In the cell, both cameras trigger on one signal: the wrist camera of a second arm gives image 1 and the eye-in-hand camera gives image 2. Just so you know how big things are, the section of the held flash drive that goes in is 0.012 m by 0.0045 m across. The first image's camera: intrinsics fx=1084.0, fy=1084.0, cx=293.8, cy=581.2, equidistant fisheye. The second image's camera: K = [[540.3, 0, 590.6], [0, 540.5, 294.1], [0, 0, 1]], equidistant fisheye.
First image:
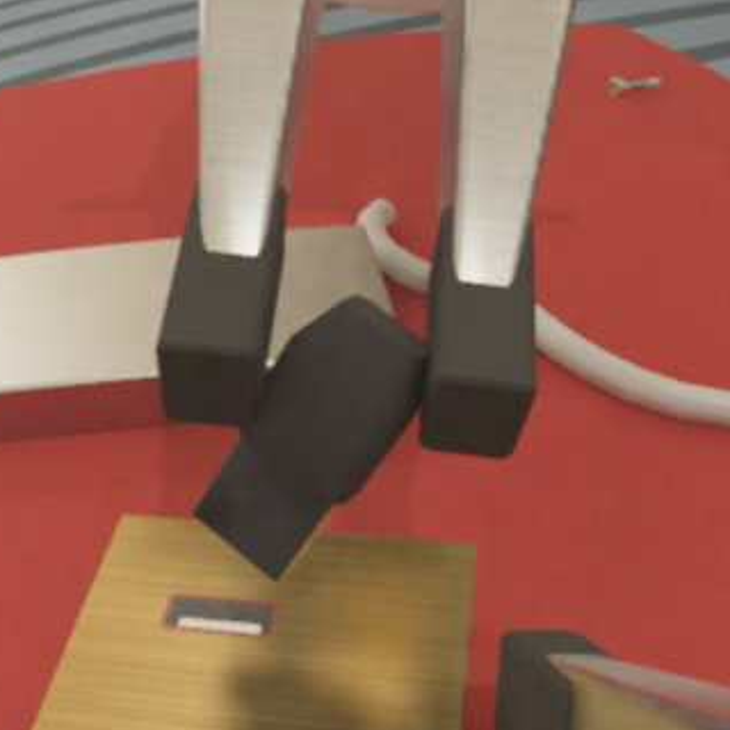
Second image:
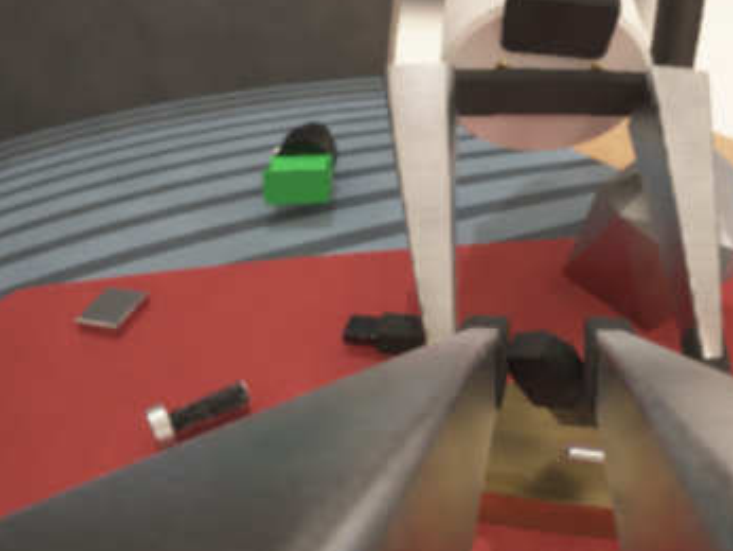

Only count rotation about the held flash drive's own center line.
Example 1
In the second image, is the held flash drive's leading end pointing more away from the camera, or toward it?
away

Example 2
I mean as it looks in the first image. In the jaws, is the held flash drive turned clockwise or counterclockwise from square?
clockwise

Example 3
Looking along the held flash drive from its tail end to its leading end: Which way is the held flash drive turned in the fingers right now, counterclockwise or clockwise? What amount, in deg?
clockwise, 20°

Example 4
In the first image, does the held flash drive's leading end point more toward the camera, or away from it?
away

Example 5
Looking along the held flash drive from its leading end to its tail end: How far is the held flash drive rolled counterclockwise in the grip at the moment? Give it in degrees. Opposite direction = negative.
20
